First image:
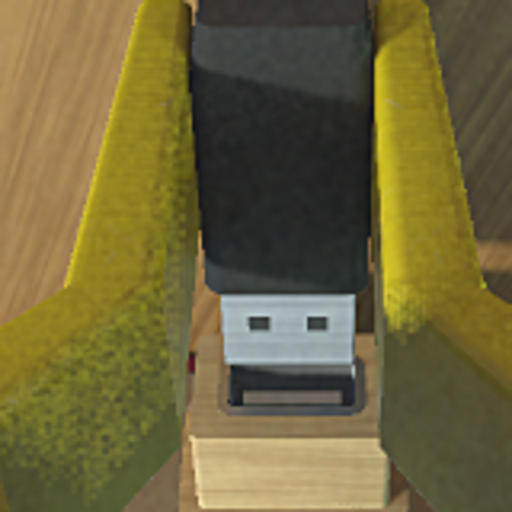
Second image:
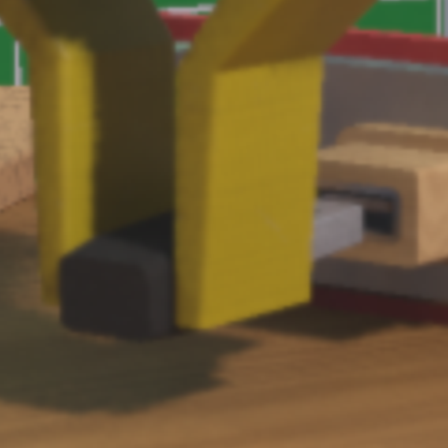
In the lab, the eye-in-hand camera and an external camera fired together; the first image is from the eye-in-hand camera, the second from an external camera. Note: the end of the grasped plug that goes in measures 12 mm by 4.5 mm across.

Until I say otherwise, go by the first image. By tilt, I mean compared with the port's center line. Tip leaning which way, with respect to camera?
Toward the camera.
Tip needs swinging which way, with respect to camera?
Away from the camera.
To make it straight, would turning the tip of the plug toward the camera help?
No
